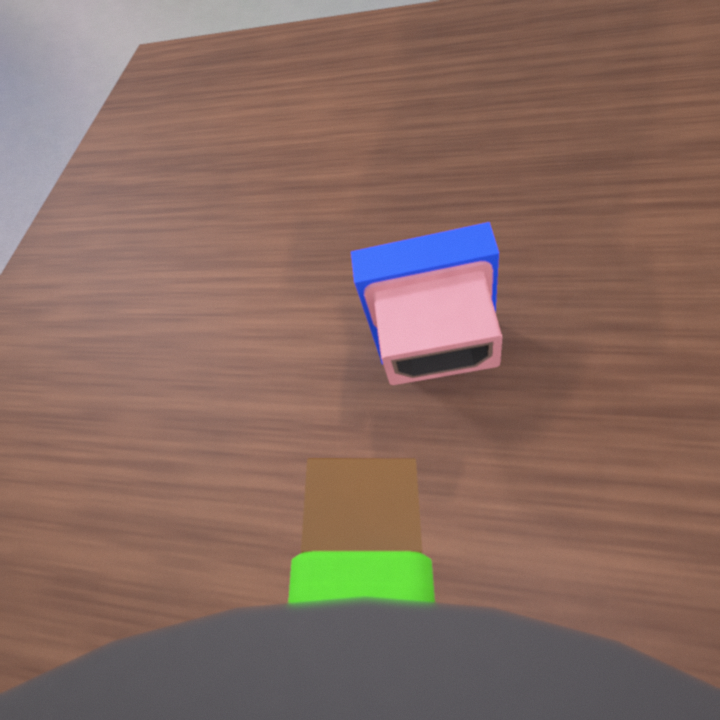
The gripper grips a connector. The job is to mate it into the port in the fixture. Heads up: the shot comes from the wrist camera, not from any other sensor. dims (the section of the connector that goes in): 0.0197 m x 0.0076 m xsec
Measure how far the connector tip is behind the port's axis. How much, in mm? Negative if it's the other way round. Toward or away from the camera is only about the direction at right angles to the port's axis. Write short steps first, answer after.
Tip at (361, 466), port at (442, 362)
Gap along the axis ≈ 23.9 mm
Pushed straight in, it lands at (351, 357)
Its miss has a component of 18.3 px toward the viewer
Scale that way ≈ 2.31 px/mm
Offset = 18.3 / 2.31 = 7.9 mm
So: -7.9
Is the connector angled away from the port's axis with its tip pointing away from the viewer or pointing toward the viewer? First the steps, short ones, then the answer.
If it were straight, the connector would be seen about 71° from end-on
It's seen about 66° from end-on
Its back end leans 71 - 66 = 5° toward the viewer, so its tip points away from the viewer
So: away
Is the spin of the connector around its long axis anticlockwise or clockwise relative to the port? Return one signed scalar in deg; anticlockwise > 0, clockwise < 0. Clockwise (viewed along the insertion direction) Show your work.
Across its tip, its midline runs from (308, 466) to (414, 466)
Matched to the port, that would run from (310, 470) to (413, 461)
So it's rolled about 12° clockwise
So: -12
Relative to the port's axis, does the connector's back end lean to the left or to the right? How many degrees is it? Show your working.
Tip at (361, 466)
20 mm back along its center line: (361, 580)
If it were straight, that would be at (372, 581)
The difference has a component of 9.2 px to the left
At about 6.01 px/mm, that's 9.2 / 6.01 = 1.5 mm
Its back end leans asin(1.5 / 20) = 4° that way, so its tip points to the right
So: left, 4°
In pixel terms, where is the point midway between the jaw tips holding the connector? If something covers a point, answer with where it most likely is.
(361, 652)
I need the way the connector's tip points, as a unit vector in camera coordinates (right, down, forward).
[0.00, -0.81, 0.58]
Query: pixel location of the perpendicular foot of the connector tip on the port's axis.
(463, 465)
